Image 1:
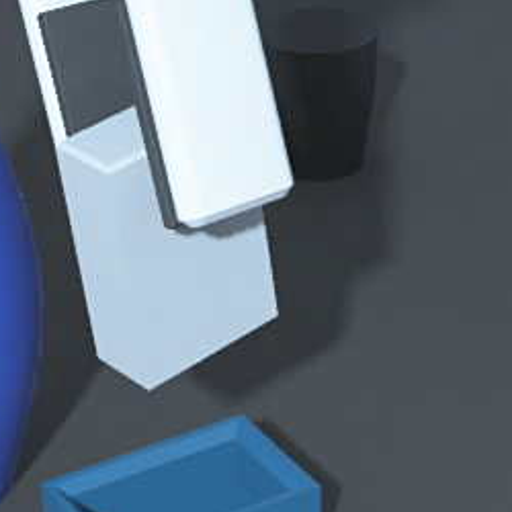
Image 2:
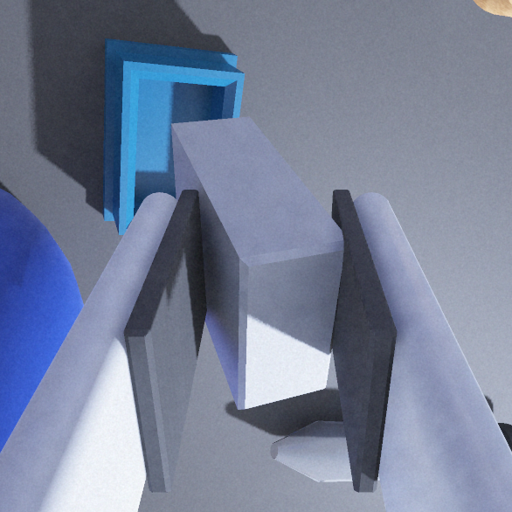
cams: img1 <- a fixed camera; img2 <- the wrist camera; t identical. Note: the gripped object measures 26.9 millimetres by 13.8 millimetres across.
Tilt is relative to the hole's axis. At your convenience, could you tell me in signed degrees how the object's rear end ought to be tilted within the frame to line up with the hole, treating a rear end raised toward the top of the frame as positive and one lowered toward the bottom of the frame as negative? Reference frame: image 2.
+7°

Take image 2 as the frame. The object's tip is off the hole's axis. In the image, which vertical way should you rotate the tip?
Down

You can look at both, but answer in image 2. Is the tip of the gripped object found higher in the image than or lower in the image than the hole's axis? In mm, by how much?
3 mm higher

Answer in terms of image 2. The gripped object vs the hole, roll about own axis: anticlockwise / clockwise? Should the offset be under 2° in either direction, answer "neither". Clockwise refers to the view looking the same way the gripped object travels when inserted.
Anticlockwise

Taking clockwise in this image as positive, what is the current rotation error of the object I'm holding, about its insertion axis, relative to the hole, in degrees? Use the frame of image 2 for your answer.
-9°
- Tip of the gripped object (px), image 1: (189, 340)
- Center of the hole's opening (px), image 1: (180, 484)
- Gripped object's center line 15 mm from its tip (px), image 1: (176, 264)
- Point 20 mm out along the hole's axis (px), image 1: (175, 384)
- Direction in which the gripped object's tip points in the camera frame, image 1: [0.11, 0.85, 0.51]
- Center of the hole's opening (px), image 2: (179, 156)
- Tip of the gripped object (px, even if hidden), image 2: (211, 187)
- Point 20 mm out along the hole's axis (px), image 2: (201, 187)
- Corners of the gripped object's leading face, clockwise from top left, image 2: (175, 125), (243, 119), (241, 237), (183, 247)
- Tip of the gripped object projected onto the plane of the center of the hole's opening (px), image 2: (179, 143)
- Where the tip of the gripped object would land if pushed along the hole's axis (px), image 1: (195, 478)

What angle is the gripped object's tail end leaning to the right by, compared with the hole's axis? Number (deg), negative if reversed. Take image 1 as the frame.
-6

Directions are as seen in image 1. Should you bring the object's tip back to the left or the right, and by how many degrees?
The left, 6°
